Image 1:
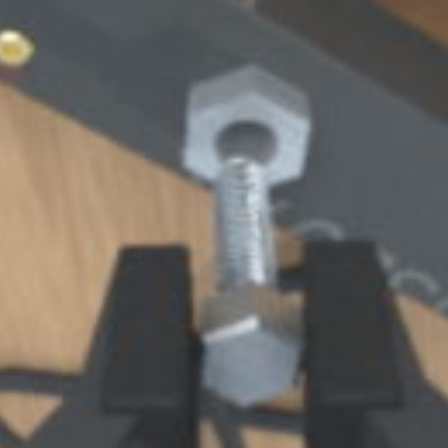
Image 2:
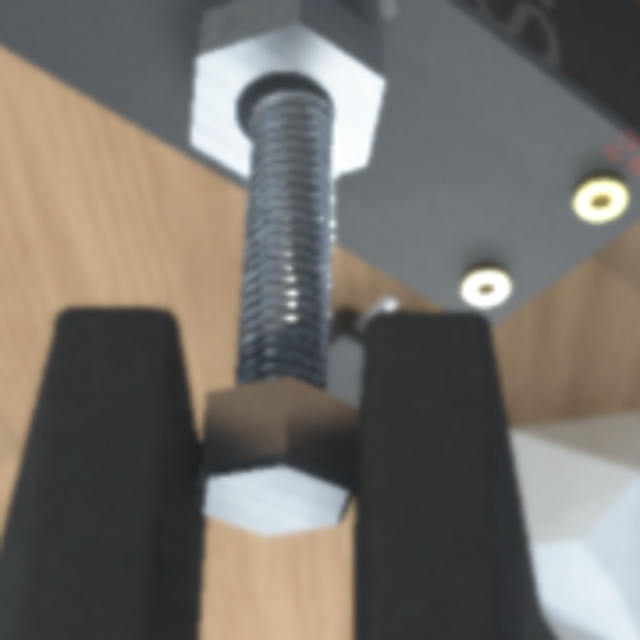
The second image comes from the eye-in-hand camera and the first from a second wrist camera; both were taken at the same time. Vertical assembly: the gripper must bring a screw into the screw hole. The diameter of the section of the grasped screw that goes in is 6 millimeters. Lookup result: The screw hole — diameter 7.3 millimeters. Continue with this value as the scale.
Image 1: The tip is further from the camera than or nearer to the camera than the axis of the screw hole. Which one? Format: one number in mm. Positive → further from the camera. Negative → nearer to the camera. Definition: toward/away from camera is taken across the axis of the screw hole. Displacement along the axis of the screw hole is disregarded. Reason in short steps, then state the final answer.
Image 1: tip at (240, 179), screw hole at (246, 145)
Image 2: tip at (294, 119), screw hole at (284, 113)
Let g be the gap along the axis, d the offset away from image 1's camera, and s the offset to the right in image 1
s ≈ -0.8 mm
In image 1 it looks 3.7 mm out along the axis: 0.65 g + 0.76 d = 3.7
In image 2 it looks 0.3 mm out along the axis: 0.64 g - 0.77 d + 0.04 s = 0.3
Solving: g = 3.1 mm, d = 2.2 mm
Final answer: 2.2
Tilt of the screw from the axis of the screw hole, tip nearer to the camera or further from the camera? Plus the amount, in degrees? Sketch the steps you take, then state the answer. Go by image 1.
If it were straight, the screw would be seen about 42° from end-on
It's seen about 35° from end-on
Its rear end leans 42 - 35 = 7° nearer to the camera, so its tip points further from the camera
Final answer: further, 7°
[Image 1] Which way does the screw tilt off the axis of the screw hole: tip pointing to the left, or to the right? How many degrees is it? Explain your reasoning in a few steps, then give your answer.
Tip at (240, 179)
20 mm back along its center line: (246, 297)
If it were straight, that would be at (244, 317)
The difference has a component of 2.8 px to the right
At about 10.38 px/mm, that's 2.8 / 10.38 = 0.3 mm
Its rear end leans asin(0.3 / 20) = 1° that way, so its tip points to the left
Final answer: left, 1°
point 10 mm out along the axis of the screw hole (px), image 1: (248, 207)
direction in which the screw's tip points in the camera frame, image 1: [0.02, -0.52, 0.86]
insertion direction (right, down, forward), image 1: [0.02, -0.62, 0.78]
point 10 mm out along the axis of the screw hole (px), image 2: (280, 213)
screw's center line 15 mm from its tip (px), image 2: (284, 300)
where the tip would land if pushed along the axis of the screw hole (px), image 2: (295, 88)
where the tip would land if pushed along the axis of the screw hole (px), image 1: (239, 160)
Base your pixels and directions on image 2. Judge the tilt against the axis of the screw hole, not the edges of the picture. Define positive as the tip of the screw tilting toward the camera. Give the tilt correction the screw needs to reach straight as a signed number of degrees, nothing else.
-8
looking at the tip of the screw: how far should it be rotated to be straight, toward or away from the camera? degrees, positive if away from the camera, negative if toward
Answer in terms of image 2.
+8°
